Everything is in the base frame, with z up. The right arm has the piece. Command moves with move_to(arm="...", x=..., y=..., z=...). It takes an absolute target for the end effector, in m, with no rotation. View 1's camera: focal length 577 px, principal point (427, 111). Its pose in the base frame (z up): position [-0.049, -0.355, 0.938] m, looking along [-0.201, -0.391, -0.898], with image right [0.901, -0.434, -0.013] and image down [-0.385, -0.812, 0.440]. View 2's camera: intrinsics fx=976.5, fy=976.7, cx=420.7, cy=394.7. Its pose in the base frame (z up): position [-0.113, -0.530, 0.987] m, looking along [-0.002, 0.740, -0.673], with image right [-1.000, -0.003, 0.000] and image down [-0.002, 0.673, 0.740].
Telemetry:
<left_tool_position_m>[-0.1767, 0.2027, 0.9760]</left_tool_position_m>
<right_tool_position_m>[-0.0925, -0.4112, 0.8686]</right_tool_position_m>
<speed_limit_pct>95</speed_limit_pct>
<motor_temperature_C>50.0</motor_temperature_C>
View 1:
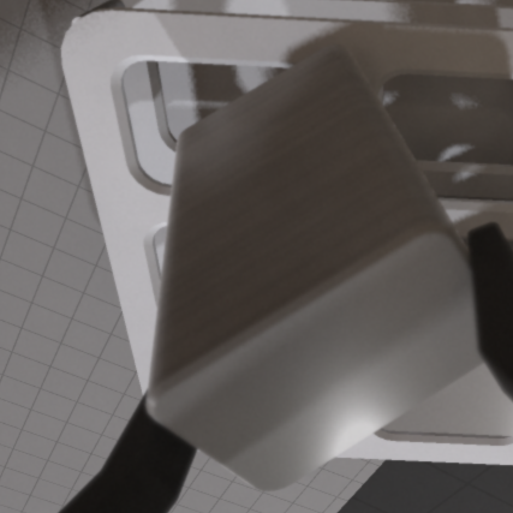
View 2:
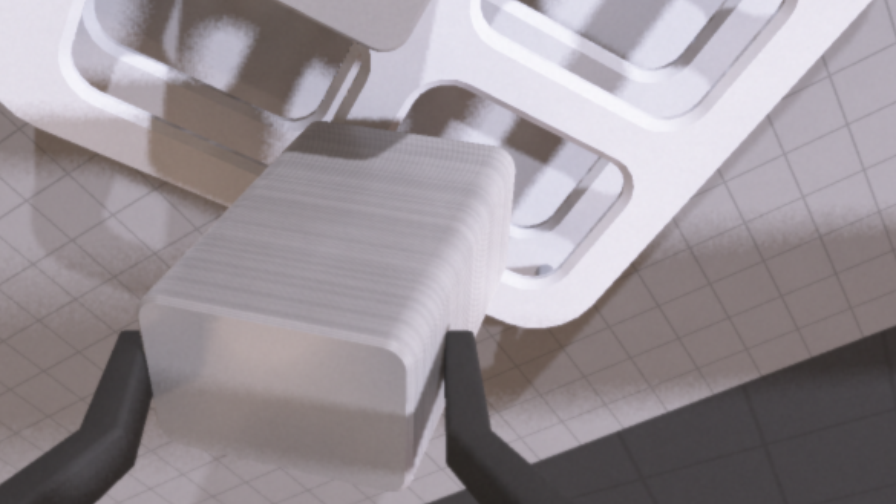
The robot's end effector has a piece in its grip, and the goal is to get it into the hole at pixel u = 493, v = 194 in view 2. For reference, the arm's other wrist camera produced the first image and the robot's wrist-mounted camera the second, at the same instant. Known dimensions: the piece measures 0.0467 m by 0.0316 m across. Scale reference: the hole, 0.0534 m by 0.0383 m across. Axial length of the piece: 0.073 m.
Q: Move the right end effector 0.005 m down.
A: move_to(arm="right", x=-0.0925, y=-0.4112, z=0.8636)
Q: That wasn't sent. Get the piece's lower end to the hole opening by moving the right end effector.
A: move_to(arm="right", x=-0.1120, y=-0.4066, z=0.8602)
